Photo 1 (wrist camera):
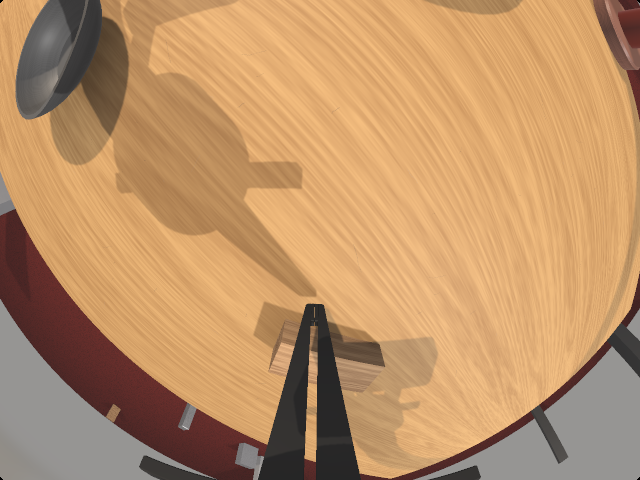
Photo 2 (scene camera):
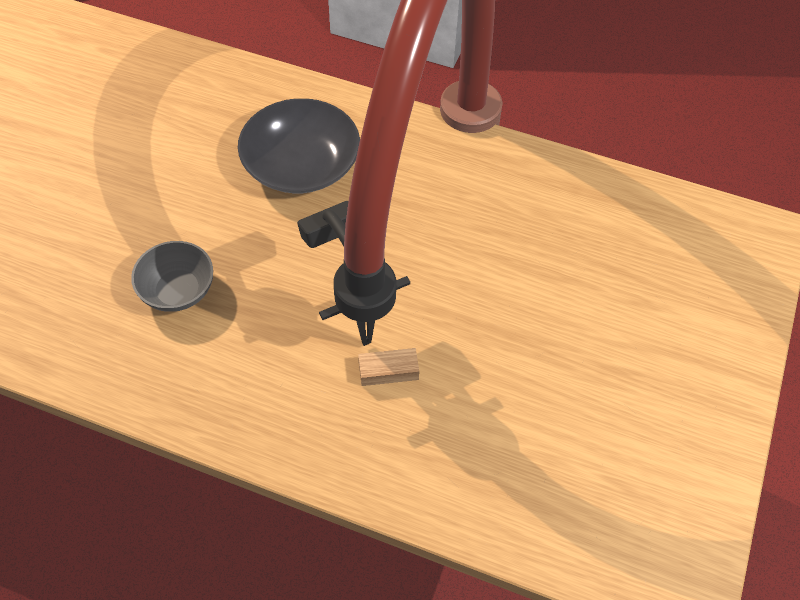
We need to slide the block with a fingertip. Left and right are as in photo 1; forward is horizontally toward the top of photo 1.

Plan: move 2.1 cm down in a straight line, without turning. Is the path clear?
No.
